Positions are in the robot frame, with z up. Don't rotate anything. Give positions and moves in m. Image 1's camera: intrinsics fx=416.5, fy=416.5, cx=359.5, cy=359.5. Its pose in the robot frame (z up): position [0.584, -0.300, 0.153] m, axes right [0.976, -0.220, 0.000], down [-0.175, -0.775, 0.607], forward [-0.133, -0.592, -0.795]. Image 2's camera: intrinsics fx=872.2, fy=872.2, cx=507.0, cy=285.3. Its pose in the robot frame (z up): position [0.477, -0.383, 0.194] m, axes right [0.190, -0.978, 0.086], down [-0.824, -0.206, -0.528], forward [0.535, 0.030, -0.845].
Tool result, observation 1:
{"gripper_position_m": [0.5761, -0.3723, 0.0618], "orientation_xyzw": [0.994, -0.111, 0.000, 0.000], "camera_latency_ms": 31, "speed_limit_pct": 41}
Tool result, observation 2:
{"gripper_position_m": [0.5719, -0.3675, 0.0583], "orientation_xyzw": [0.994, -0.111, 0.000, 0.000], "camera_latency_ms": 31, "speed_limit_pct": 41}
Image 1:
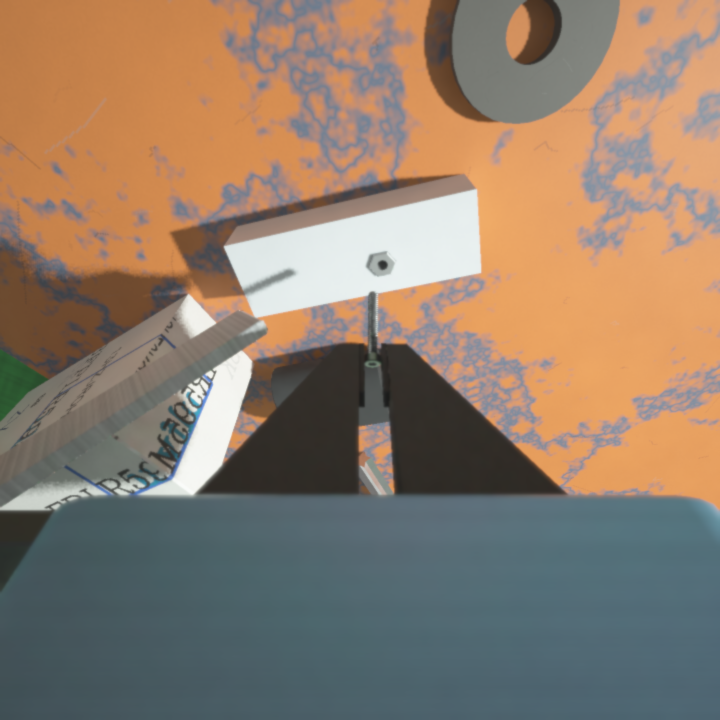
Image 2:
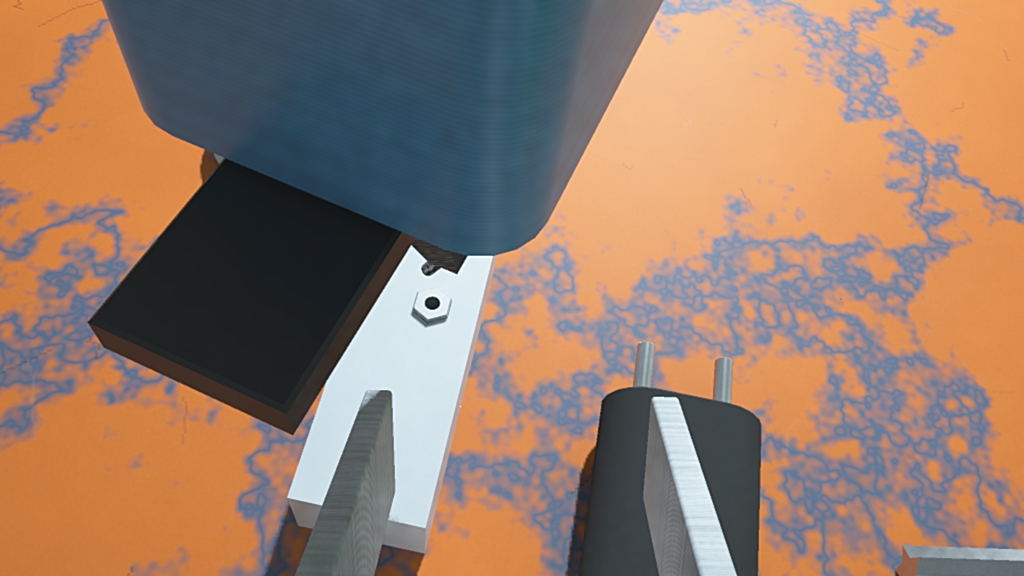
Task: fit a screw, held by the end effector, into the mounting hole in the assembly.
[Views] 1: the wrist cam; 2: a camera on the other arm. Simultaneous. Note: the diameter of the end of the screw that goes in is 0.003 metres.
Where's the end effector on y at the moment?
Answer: -0.3675
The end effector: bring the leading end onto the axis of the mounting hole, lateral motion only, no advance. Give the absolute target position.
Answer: [0.5756, -0.3680, 0.0583]
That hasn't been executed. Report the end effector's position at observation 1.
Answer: [0.5761, -0.3723, 0.0618]
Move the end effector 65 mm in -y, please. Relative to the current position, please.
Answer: [0.0000, -0.0650, 0.0000]
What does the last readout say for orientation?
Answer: [0.994, -0.111, 0.000, 0.000]
